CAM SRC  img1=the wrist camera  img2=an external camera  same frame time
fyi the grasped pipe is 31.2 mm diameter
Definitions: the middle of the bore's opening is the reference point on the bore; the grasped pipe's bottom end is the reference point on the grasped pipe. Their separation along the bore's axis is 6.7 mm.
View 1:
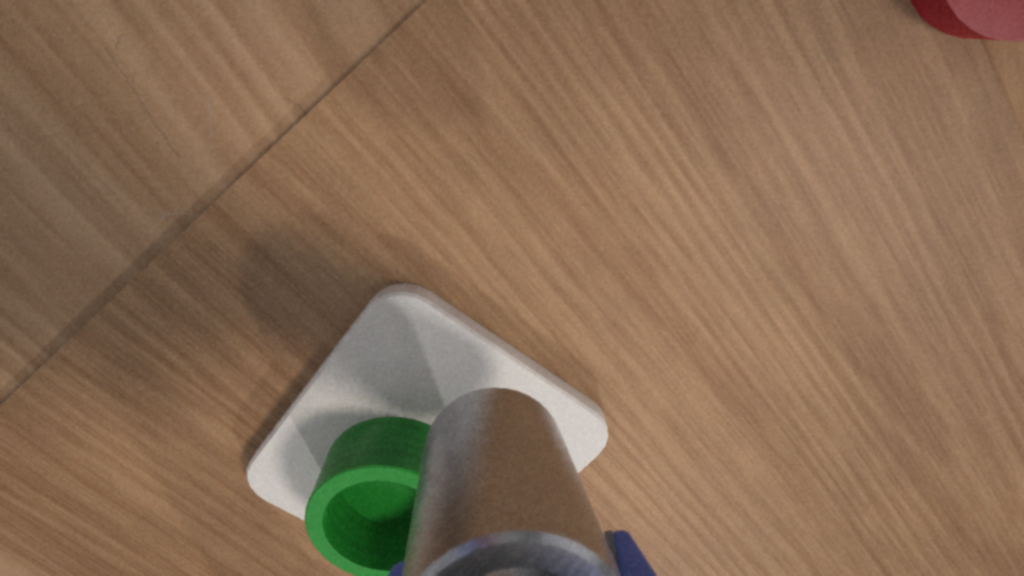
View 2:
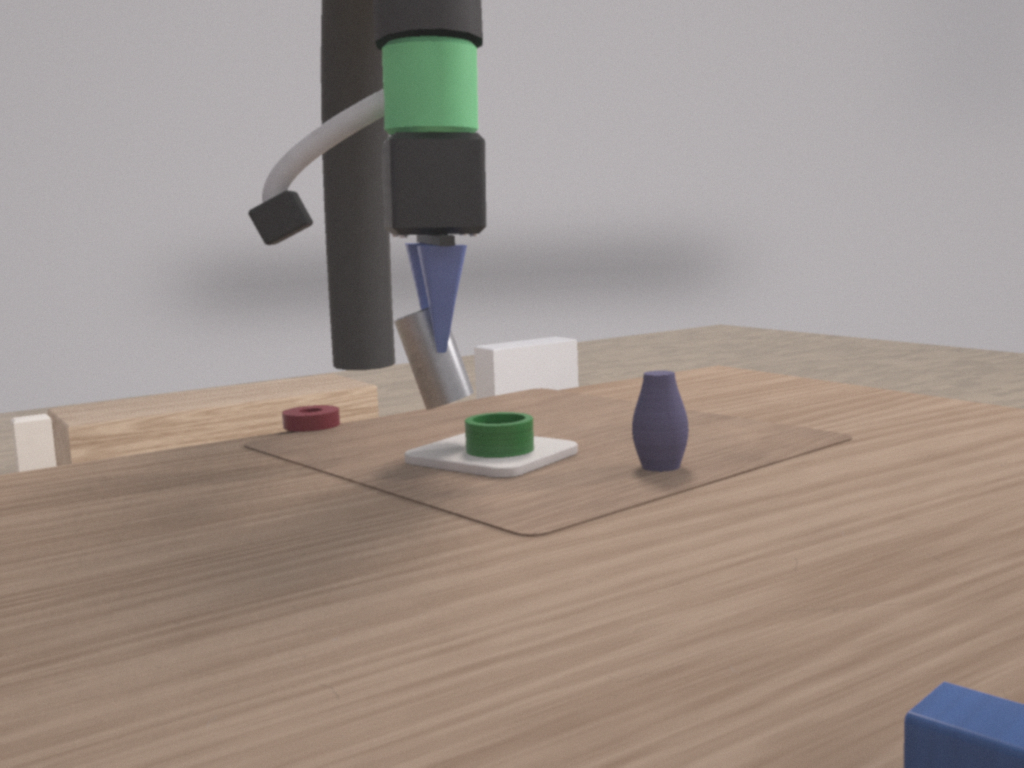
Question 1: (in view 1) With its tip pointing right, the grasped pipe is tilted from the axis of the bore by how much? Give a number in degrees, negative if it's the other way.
-1
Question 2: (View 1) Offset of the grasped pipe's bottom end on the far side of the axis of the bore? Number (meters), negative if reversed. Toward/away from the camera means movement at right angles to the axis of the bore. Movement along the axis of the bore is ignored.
-0.034
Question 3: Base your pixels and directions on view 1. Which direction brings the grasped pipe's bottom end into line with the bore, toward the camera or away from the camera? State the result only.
away
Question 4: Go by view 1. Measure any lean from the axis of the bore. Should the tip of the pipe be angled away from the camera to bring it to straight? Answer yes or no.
no
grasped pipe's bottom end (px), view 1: [494, 455]
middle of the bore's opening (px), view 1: [384, 527]
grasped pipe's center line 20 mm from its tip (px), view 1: [499, 499]
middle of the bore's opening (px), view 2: [498, 418]
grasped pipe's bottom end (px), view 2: [450, 400]
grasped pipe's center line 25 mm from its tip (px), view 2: [436, 362]
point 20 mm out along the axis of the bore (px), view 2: [497, 385]
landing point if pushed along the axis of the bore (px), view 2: [450, 411]
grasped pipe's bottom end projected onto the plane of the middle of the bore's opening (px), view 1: [494, 435]
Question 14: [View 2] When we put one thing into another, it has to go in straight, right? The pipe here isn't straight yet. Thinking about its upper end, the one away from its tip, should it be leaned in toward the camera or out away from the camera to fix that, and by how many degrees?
In toward the camera, 5 degrees.
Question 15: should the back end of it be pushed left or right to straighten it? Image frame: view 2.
right
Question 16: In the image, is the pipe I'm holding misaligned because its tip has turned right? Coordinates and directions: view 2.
Yes
